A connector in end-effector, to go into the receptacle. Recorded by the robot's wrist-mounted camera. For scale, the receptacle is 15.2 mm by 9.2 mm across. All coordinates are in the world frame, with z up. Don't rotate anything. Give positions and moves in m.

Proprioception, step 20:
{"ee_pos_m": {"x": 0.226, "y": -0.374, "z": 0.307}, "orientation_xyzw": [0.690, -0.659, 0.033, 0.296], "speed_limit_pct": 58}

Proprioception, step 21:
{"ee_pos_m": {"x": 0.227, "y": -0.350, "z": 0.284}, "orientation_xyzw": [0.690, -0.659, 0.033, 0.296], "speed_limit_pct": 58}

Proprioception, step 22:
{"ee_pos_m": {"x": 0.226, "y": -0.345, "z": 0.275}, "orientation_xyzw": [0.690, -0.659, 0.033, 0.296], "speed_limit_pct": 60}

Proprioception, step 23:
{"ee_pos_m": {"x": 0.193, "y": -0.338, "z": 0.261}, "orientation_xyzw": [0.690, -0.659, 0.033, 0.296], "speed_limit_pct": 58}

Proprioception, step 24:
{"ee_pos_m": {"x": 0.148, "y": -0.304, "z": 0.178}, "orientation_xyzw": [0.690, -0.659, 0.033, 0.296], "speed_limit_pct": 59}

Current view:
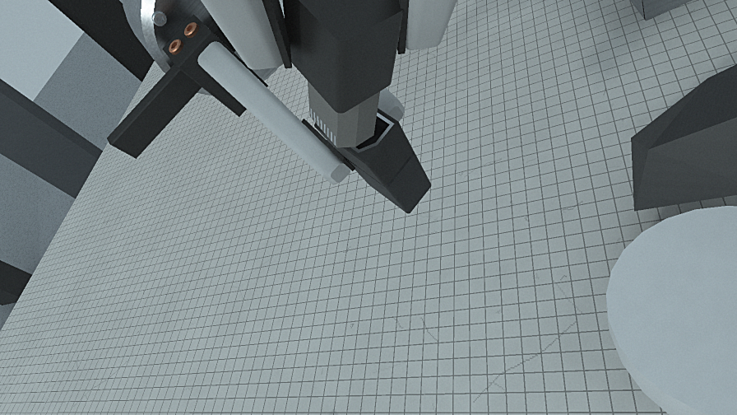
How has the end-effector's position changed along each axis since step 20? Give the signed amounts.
{"x": -0.078, "y": 0.070, "z": -0.129}
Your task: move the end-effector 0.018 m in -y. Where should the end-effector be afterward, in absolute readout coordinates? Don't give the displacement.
{"x": 0.148, "y": -0.322, "z": 0.178}
